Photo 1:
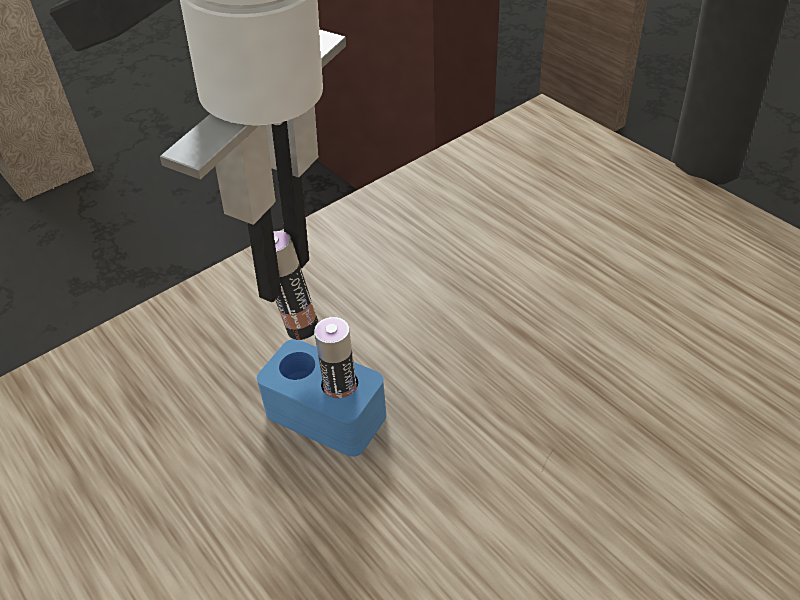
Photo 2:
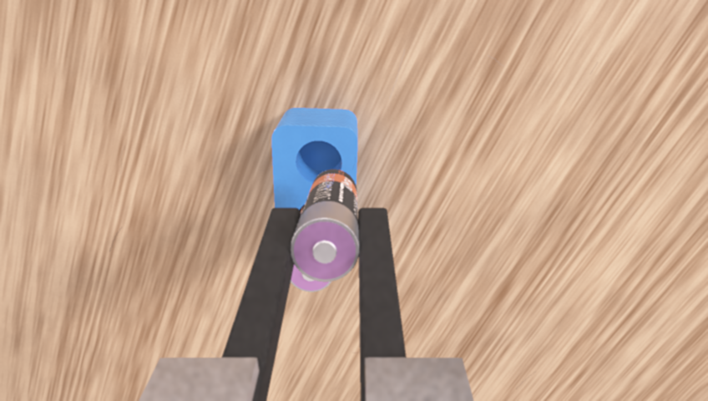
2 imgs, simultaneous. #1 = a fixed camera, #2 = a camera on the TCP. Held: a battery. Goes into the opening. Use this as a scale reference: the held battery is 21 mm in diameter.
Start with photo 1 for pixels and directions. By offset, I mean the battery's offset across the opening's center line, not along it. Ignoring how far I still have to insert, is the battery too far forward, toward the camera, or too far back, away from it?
It's too far back.

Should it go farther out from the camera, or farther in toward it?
Farther in toward the camera, 4.6 mm.

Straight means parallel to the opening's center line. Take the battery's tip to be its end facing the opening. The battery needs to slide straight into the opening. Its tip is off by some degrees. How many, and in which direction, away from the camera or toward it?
6 degrees, toward the camera.

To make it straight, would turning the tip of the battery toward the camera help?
No

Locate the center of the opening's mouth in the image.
[297, 365]

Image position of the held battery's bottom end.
[303, 328]

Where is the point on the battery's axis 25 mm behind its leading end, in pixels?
[293, 299]

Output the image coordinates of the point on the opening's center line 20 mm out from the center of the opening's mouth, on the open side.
[293, 345]

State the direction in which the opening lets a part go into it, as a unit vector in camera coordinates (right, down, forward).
[0.04, 0.71, 0.71]

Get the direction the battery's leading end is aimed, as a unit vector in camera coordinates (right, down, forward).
[0.18, 0.74, 0.64]

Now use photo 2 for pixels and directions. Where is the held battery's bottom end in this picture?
[334, 191]

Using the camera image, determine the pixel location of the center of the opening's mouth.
[318, 162]

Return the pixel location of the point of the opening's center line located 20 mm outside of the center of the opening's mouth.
[315, 177]

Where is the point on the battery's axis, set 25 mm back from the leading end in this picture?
[331, 207]

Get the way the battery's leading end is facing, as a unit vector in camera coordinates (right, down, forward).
[-0.01, -0.27, 0.96]

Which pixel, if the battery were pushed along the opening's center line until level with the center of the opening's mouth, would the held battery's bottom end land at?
[336, 169]

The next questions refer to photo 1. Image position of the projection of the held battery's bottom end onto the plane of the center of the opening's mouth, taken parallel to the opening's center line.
[308, 357]

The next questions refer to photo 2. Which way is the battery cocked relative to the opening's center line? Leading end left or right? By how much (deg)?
1° right
